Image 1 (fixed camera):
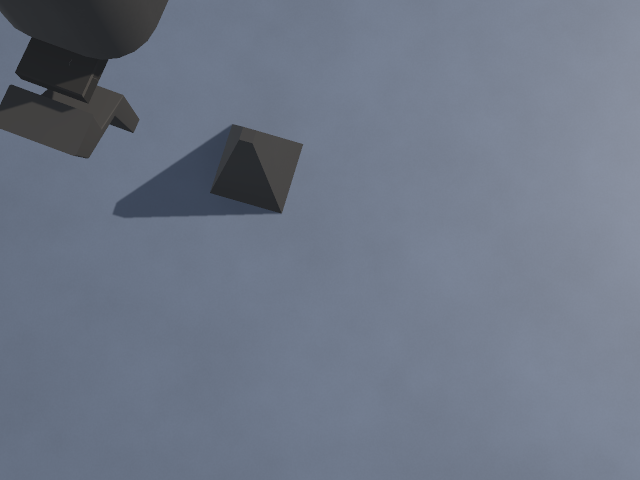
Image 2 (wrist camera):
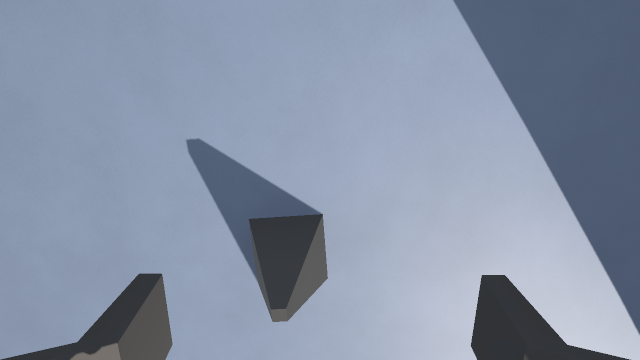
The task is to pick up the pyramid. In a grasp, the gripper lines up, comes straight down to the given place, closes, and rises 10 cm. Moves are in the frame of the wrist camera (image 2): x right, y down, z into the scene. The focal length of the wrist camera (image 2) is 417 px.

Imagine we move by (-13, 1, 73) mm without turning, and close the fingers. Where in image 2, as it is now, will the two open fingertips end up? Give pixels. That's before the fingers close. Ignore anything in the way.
(201, 258) and (381, 259)

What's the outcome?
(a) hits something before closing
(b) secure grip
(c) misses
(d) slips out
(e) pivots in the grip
b

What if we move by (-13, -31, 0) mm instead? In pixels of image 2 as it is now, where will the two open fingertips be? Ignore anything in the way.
(116, 184) and (424, 185)
